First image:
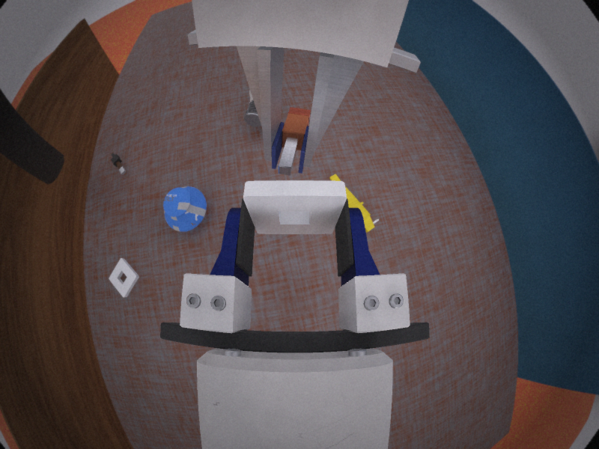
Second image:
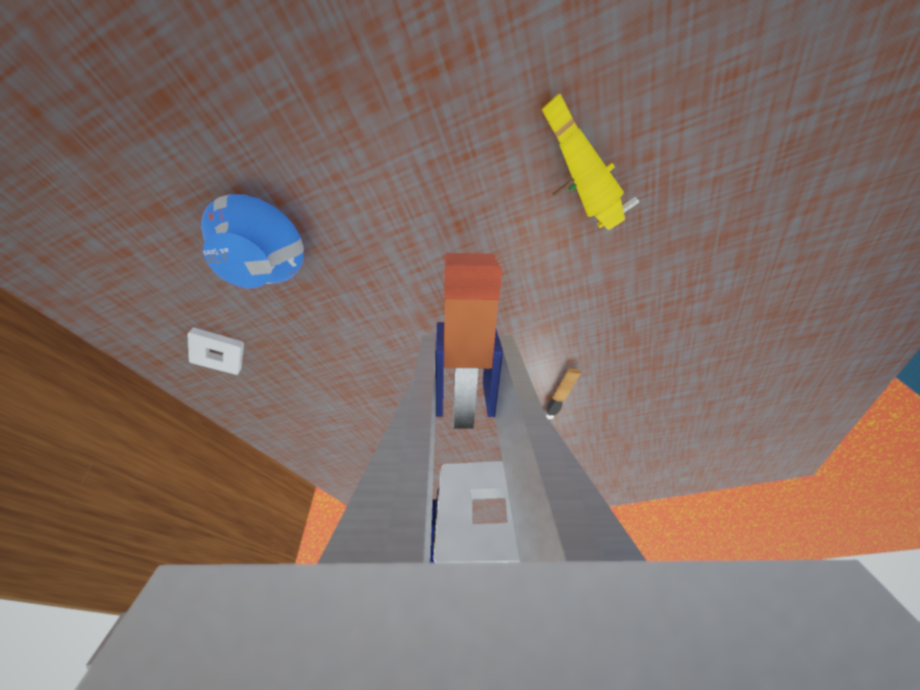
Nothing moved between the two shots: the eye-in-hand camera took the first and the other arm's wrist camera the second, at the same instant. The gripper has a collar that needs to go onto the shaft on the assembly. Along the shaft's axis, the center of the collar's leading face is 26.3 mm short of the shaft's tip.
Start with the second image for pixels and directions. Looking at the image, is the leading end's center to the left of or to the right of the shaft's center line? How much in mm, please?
Right, 10 mm
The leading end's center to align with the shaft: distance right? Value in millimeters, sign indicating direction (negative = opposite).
-10
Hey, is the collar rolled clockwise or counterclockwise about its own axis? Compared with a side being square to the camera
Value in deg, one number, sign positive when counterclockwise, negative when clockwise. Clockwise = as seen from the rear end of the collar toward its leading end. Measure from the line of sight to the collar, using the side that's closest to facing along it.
6
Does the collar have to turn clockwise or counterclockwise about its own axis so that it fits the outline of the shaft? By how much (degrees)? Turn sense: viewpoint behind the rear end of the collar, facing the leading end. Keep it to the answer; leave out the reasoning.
Clockwise, 4°
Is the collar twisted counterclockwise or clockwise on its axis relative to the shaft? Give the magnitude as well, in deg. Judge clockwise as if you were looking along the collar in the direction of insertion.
Counterclockwise, 4°
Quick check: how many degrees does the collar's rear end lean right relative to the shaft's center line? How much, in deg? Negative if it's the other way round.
9
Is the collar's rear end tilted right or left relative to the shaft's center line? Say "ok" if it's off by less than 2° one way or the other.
Right
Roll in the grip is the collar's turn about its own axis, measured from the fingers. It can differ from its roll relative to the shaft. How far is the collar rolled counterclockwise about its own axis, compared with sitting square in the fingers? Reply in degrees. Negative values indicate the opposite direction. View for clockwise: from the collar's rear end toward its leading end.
0
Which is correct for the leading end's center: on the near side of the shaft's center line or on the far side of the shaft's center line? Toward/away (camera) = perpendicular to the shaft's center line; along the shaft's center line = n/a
Near side
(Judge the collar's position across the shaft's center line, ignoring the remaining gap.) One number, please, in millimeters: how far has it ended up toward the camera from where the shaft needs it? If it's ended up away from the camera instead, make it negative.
+9 mm
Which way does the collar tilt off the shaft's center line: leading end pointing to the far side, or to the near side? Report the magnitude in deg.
Near side, 8°
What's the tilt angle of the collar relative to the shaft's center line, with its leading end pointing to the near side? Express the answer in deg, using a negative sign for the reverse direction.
8
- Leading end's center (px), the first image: [294, 204]
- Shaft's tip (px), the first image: [284, 171]
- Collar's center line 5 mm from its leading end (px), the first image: [294, 215]
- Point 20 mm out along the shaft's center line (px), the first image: [276, 202]
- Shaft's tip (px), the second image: [463, 423]
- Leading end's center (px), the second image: [487, 505]
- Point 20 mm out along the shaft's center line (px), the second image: [460, 467]
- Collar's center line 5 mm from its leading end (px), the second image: [489, 513]
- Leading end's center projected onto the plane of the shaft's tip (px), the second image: [494, 447]
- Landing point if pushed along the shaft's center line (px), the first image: [304, 159]
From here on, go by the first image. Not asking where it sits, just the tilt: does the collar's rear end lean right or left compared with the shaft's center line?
Right
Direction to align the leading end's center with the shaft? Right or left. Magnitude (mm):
Left, 8 mm
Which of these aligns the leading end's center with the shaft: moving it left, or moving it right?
Left
